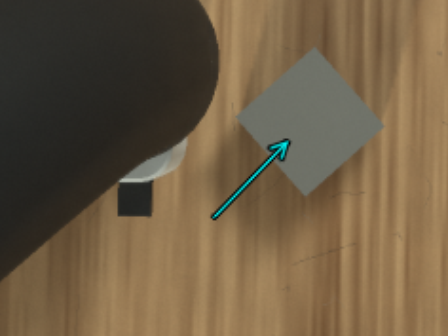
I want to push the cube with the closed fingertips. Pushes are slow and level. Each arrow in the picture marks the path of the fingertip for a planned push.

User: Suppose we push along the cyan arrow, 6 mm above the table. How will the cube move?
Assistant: It slides along with almost no turn.
